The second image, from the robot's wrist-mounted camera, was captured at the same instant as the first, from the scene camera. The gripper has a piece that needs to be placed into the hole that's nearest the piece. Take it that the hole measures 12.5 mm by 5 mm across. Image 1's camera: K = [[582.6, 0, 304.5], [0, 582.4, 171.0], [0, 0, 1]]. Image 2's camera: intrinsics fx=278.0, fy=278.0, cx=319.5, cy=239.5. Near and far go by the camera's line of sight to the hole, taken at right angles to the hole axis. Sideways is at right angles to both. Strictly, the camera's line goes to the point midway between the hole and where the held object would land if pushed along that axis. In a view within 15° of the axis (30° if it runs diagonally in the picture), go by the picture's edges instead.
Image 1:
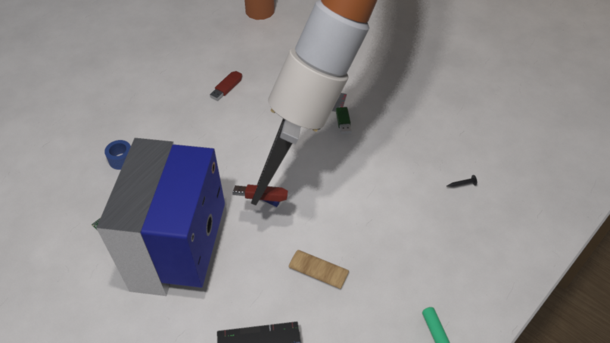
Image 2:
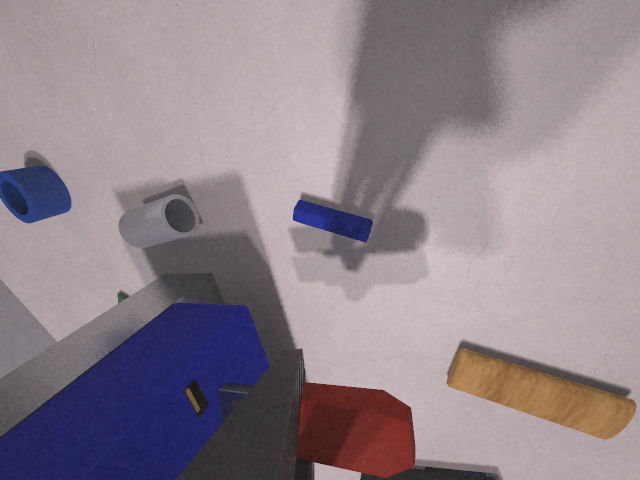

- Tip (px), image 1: [233, 190]
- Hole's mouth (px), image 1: [218, 192]
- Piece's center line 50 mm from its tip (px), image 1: [285, 195]
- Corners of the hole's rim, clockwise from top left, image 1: [219, 185], [220, 188], [217, 199], [216, 196]
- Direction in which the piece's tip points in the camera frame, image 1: [-1.00, -0.09, 0.04]
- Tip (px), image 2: [225, 406]
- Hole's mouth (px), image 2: [197, 398]
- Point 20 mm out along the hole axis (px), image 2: [247, 410]
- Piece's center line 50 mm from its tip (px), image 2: [404, 434]
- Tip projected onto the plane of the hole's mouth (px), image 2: [188, 398]
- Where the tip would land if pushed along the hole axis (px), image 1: [218, 188]
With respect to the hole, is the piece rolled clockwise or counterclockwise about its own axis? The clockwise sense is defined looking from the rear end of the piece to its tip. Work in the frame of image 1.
Clockwise
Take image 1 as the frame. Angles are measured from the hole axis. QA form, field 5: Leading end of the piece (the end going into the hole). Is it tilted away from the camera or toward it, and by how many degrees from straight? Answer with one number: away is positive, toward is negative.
-3°
